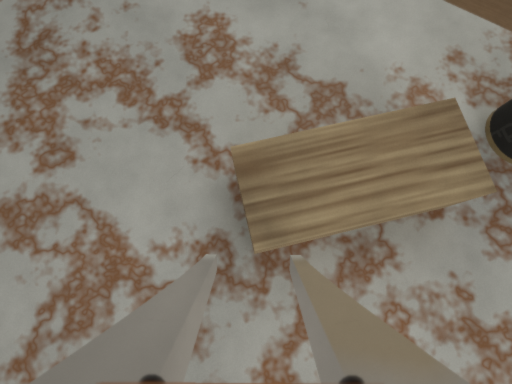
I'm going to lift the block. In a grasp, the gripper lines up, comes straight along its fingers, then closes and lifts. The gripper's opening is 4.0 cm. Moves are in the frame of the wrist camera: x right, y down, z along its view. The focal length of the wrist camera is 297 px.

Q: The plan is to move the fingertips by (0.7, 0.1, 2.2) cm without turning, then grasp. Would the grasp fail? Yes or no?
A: Yes
